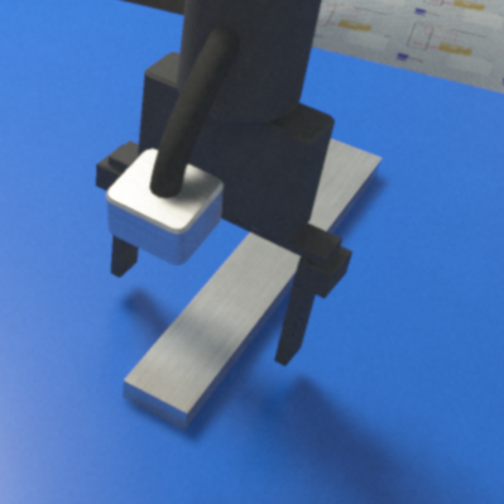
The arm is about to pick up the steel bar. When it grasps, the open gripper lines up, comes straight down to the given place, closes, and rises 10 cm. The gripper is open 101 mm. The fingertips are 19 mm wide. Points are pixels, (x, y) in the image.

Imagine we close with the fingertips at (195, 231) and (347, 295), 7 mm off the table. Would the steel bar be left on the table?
No
